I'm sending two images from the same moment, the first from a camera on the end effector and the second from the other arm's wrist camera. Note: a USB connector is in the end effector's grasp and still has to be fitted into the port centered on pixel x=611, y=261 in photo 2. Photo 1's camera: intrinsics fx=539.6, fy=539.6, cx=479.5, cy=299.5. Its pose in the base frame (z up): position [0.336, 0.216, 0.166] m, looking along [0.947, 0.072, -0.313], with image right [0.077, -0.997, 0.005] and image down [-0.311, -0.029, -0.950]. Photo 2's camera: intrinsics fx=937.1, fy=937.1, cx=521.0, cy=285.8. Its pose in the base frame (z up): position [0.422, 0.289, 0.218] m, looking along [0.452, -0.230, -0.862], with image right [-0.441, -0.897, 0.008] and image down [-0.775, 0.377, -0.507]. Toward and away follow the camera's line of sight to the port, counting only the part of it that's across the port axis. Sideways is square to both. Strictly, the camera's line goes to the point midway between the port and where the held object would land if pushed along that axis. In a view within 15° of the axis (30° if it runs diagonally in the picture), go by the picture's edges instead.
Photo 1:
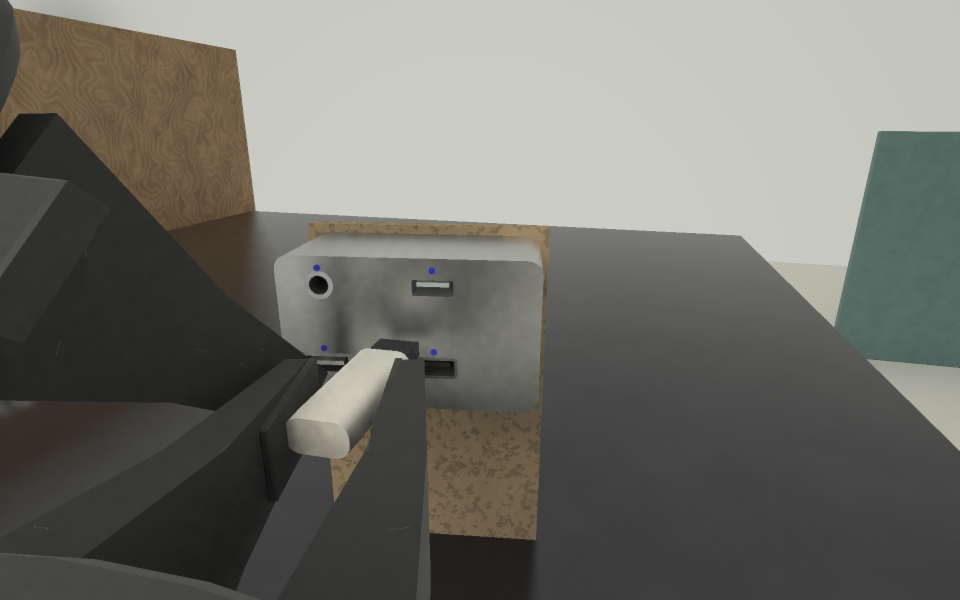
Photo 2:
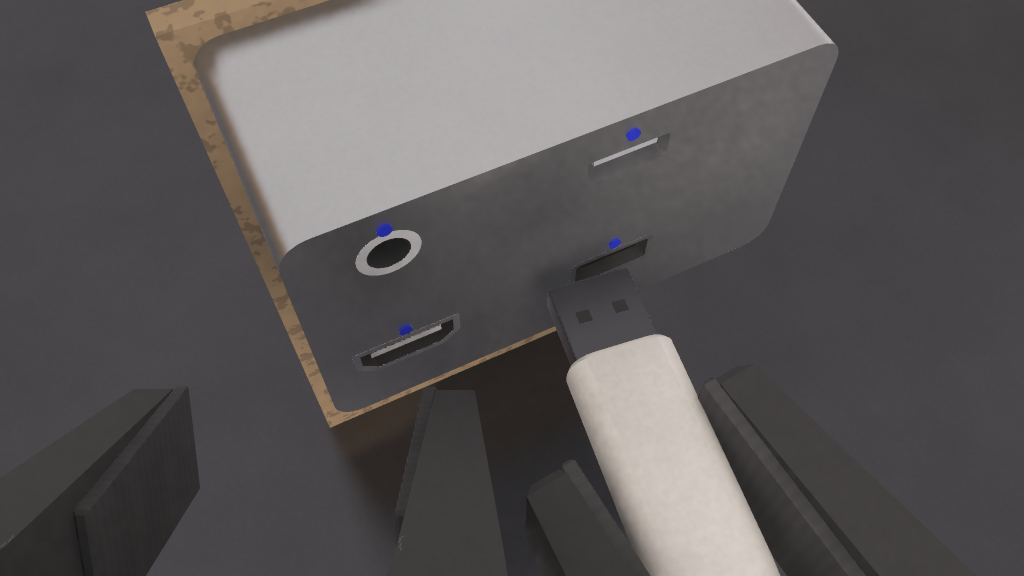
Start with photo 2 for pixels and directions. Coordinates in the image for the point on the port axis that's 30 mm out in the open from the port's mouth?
x=712, y=423
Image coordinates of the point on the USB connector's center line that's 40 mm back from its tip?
x=702, y=554
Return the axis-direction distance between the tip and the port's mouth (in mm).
7.0 mm
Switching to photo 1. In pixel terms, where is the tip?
x=399, y=347
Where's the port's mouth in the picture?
x=434, y=368
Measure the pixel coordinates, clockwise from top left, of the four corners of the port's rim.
x=413, y=359, x=454, y=361, x=454, y=376, x=414, y=374
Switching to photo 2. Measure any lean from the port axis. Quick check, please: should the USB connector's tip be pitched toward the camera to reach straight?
Yes
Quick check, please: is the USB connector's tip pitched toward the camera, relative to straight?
No
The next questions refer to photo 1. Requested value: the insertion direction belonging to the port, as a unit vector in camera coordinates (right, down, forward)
[0.08, -0.31, 0.95]
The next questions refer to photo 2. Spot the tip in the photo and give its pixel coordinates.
x=586, y=285
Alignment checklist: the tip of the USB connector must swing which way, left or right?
left
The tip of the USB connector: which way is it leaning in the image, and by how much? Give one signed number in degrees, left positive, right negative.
-7°
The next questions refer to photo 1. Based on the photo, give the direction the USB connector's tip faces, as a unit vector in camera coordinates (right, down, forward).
[0.21, -0.30, 0.93]
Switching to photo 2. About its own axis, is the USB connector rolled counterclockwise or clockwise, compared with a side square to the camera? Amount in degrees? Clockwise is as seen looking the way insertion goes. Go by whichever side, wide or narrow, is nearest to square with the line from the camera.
clockwise, 15°
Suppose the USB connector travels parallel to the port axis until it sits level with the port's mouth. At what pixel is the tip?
x=563, y=248
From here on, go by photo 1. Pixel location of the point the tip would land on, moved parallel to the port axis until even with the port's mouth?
x=404, y=337
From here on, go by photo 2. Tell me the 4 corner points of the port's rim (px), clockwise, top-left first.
x=576, y=267, x=648, y=237, x=644, y=255, x=574, y=284
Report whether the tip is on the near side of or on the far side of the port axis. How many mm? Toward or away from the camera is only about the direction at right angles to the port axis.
near side, 12.0 mm
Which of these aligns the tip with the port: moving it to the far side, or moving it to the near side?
far side
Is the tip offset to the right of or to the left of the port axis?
left
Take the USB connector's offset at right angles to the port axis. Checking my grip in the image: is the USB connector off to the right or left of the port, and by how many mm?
Left, 5.0 mm
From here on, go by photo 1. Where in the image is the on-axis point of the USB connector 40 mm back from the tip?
x=336, y=416
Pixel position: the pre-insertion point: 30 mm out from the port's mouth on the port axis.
x=415, y=418
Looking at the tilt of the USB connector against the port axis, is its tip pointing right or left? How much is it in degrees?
right, 7°
